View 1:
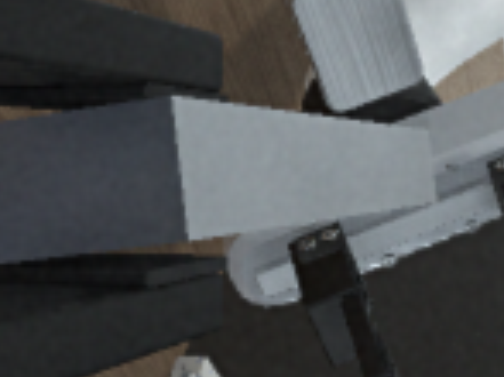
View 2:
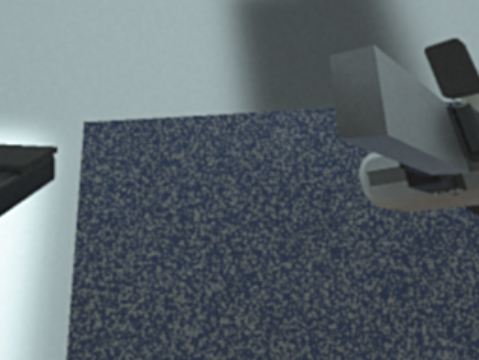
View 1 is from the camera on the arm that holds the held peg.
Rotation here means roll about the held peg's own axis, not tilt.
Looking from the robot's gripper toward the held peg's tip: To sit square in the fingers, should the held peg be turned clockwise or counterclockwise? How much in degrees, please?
clockwise, 7 degrees
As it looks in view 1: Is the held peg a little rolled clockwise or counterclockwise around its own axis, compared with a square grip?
counterclockwise
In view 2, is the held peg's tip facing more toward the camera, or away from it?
toward
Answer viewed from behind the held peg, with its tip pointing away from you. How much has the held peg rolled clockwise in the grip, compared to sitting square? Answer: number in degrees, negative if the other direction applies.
-7
